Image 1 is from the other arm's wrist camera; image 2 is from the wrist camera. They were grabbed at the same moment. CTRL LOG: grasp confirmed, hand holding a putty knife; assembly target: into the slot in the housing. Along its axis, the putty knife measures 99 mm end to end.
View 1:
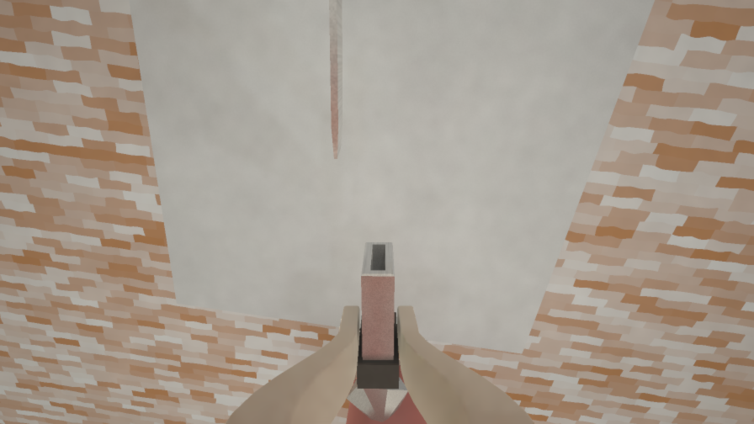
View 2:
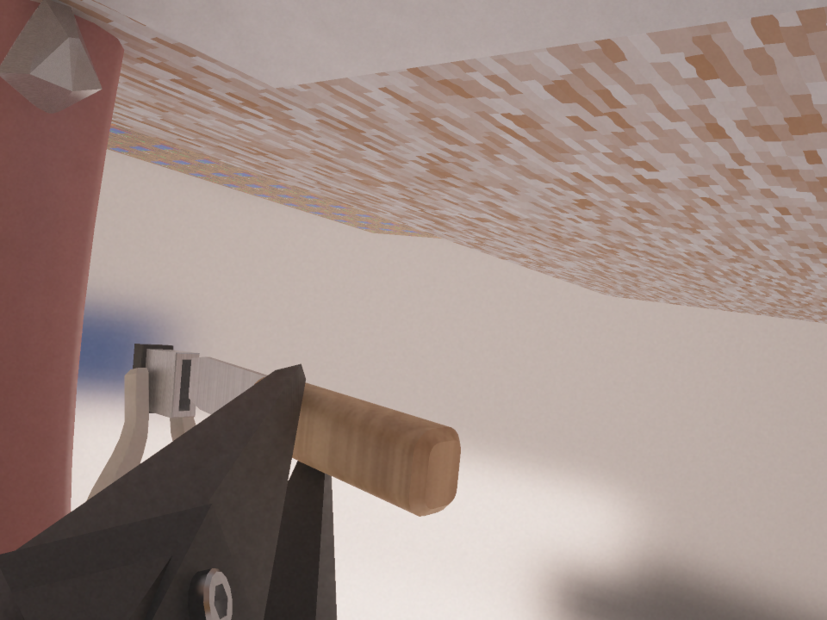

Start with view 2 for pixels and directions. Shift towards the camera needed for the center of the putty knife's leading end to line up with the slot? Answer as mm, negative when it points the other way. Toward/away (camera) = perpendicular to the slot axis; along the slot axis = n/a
-11.4
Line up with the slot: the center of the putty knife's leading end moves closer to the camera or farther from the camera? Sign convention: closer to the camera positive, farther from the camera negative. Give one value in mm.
-11.4
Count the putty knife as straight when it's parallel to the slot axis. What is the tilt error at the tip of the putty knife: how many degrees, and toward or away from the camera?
3.1° toward the camera
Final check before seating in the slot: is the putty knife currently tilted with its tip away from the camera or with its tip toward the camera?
It is tilted with its tip 3.1° toward the camera.
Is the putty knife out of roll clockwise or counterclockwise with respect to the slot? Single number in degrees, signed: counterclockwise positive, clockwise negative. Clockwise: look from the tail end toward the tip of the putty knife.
2.2
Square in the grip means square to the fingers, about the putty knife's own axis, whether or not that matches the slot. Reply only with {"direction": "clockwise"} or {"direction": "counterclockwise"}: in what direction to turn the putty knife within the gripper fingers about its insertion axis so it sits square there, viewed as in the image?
{"direction": "counterclockwise"}
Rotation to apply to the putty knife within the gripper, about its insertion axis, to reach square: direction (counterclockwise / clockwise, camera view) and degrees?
counterclockwise, 22.3°
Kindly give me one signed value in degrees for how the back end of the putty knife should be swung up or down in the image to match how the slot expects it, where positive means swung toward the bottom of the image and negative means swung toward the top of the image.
-5.0°
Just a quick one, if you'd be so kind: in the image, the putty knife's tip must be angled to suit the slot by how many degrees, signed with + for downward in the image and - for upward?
+5.0°
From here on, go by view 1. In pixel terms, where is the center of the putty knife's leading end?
[337, 153]
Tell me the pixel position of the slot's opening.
[378, 256]
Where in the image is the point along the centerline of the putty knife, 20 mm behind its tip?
[336, 72]
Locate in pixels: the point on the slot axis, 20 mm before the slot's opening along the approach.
[378, 185]
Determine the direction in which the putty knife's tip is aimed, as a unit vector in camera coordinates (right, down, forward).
[-0.03, 0.92, 0.39]
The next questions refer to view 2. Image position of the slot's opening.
[186, 385]
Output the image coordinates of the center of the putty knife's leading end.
[191, 378]
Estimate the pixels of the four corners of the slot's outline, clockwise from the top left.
[182, 359], [193, 359], [189, 410], [178, 411]
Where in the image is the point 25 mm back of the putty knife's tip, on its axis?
[235, 394]
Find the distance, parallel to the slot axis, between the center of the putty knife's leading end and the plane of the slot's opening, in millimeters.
27.5 mm
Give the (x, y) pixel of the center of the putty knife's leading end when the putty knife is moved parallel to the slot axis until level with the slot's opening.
[154, 371]
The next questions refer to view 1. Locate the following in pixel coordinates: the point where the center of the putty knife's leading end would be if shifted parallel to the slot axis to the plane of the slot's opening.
[341, 249]
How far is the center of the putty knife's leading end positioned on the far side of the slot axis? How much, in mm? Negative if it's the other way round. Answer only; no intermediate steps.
5.3
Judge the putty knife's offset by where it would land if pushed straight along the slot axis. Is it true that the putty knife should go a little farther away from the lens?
No
